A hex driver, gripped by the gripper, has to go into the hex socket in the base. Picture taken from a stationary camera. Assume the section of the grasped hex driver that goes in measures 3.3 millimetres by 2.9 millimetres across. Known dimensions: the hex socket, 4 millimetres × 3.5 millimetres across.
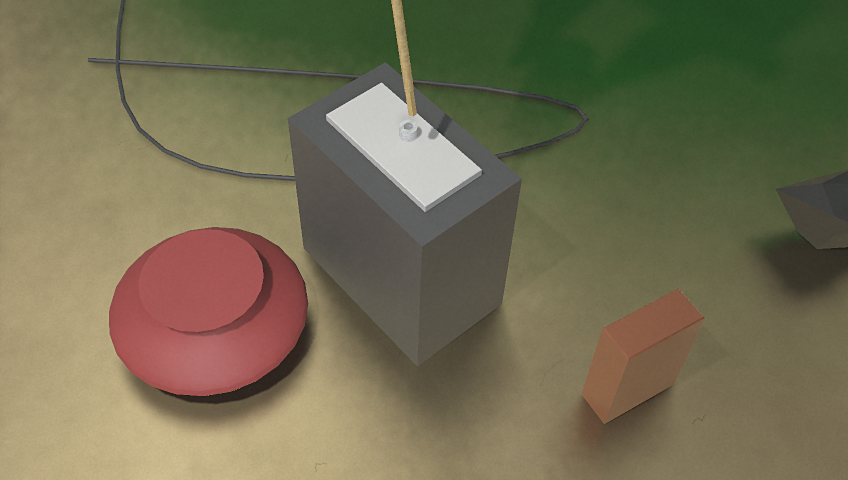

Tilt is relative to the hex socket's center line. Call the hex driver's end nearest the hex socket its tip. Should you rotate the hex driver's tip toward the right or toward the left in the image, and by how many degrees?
Toward the left, 8°
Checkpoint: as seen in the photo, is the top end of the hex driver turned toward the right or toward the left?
left
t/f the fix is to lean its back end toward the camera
true
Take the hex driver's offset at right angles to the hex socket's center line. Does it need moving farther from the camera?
Yes.
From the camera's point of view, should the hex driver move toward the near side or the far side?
Toward the far side.
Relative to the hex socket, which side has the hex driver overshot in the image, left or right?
Right
